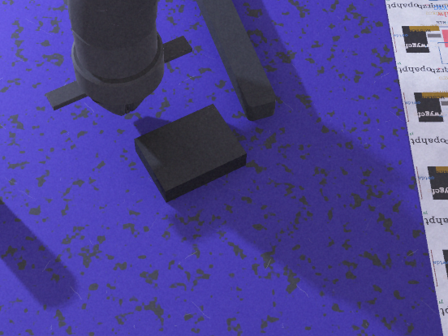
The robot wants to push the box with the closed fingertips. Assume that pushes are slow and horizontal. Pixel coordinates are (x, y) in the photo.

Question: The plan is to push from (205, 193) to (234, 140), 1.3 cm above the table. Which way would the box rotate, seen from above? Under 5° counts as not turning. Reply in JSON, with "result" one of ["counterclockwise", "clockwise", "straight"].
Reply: {"result": "counterclockwise"}
